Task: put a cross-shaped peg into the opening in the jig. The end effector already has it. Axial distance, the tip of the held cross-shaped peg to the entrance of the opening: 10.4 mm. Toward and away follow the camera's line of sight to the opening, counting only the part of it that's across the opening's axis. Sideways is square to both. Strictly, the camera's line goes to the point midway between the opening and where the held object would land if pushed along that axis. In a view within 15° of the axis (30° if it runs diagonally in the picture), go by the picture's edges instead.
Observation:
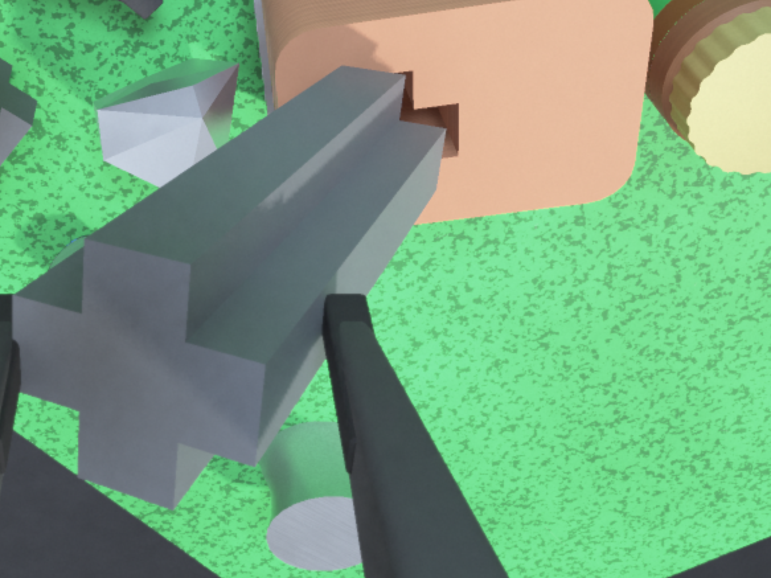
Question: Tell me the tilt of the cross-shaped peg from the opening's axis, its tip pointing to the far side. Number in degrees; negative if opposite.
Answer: 24

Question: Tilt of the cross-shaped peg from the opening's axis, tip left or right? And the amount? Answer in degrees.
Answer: right, 17°

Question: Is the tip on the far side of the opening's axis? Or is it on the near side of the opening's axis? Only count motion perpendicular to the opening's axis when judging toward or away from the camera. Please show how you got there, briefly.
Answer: Tip at (363, 145), opening at (382, 140)
Gap along the axis ≈ 10.4 mm
Pushed straight in, it lands at (357, 123)
Its miss has a component of 23.2 px to the near side
Scale that way ≈ 3.15 px/mm
Offset = 23.2 / 3.15 = 7.4 mm
Answer: near side

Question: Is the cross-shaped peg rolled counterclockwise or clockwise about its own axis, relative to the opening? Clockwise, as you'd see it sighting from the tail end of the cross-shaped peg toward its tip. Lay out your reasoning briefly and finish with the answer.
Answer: Across its tip, its midline runs from (290, 132) to (441, 159)
Matched to the opening, that would run from (289, 143) to (442, 147)
So it's rolled about 9° clockwise
Answer: clockwise
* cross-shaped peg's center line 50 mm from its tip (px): (303, 205)
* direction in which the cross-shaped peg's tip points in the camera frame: [0.42, -0.29, 0.86]
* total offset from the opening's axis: 8.9 mm
